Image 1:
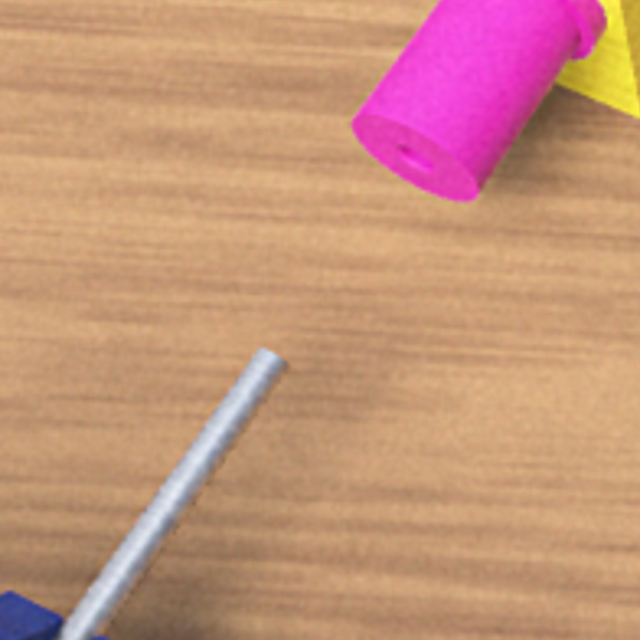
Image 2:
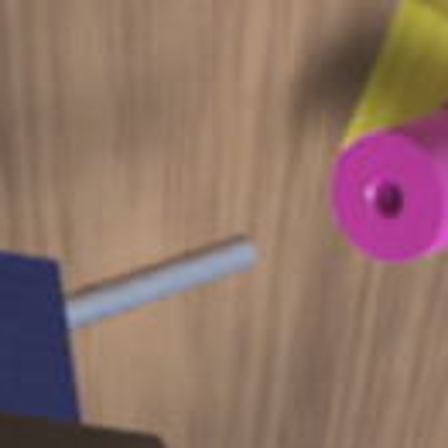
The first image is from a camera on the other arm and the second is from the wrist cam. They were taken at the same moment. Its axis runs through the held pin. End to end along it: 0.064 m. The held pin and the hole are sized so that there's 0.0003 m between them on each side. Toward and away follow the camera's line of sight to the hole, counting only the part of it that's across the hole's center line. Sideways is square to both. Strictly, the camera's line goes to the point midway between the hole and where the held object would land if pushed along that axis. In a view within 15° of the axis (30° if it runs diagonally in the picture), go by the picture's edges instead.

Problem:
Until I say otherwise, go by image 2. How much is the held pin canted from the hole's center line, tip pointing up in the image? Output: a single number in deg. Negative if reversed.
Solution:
0
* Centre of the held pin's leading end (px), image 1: (273, 357)
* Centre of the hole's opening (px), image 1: (414, 159)
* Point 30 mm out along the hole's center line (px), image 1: (282, 348)
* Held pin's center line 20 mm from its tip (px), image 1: (175, 499)
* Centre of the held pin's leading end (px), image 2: (242, 251)
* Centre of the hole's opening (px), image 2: (385, 198)
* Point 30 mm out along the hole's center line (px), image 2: (248, 247)
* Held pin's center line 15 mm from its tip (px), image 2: (162, 279)
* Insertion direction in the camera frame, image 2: [0.77, -0.26, 0.58]
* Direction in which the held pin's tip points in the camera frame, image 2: [0.77, -0.25, 0.58]
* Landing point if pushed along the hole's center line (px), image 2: (386, 199)
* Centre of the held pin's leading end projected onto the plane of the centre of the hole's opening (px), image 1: (414, 158)
